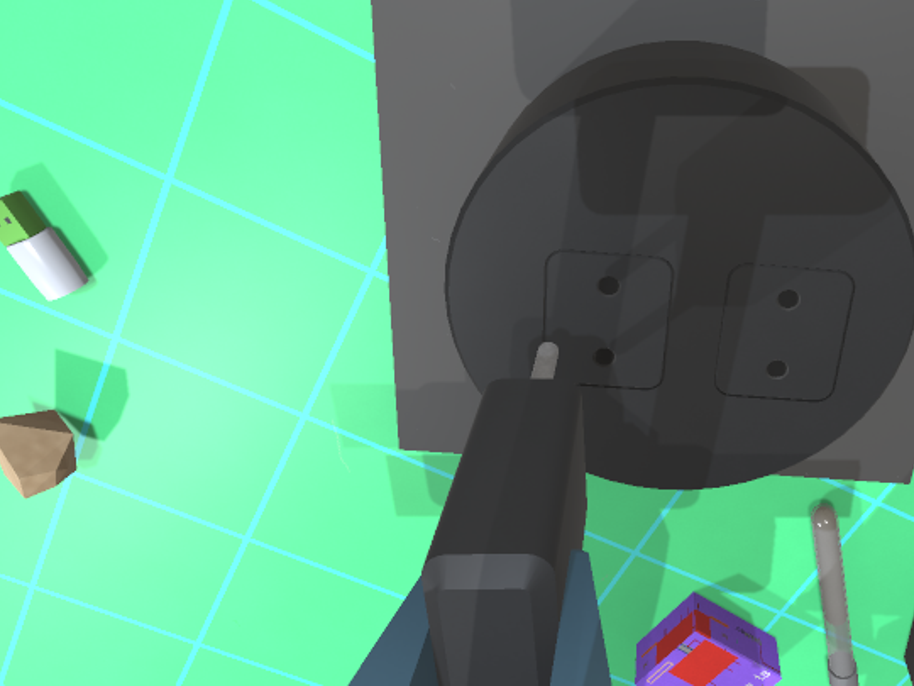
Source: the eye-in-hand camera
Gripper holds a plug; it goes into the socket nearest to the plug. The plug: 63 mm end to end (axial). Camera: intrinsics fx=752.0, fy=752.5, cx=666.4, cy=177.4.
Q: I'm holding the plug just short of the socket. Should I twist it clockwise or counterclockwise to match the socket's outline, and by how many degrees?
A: Clockwise, 5 degrees.
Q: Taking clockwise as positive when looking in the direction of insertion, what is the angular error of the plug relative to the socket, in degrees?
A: -5°
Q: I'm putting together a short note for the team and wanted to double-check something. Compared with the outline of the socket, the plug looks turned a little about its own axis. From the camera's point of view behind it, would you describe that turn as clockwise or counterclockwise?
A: Counterclockwise
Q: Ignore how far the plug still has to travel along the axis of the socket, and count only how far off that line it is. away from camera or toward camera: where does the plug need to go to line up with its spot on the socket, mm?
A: toward camera, 10.3 mm
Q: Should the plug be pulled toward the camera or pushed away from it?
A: pulled
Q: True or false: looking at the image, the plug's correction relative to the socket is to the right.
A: True
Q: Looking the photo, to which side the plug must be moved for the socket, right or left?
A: Right
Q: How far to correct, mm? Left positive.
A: -9.4 mm
